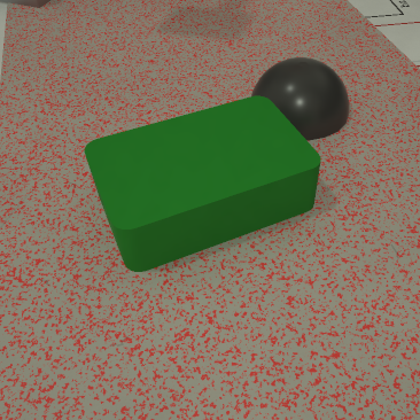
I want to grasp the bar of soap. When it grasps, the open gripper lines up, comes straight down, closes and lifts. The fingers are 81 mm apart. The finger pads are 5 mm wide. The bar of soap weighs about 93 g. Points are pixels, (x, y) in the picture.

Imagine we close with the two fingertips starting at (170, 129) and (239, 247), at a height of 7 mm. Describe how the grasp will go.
It's held firmly, and lifts cleanly.
